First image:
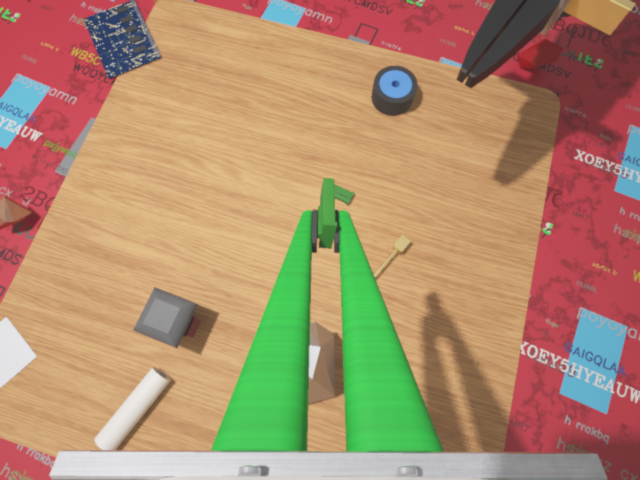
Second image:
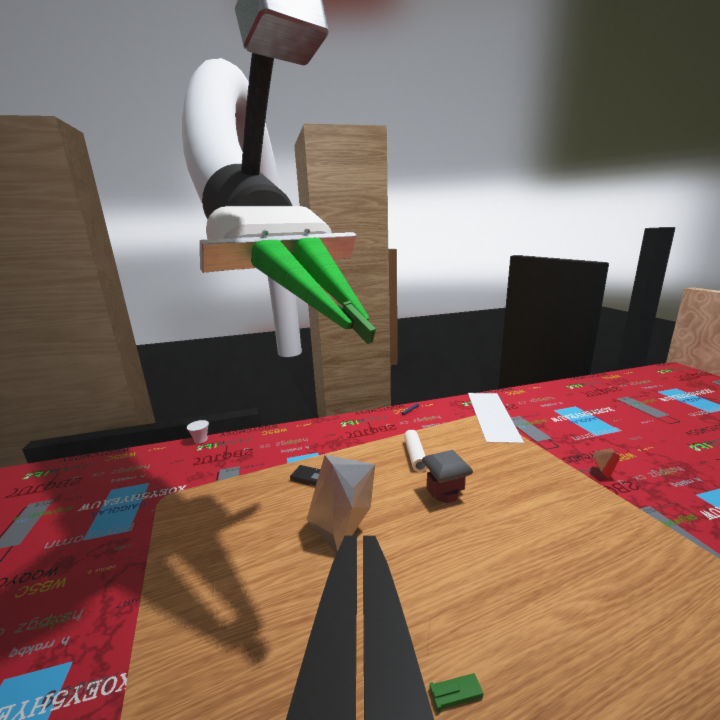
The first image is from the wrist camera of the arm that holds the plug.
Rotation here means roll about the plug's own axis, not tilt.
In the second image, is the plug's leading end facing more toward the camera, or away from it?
toward

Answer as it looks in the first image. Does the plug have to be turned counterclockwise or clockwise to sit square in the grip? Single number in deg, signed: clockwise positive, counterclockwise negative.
-8
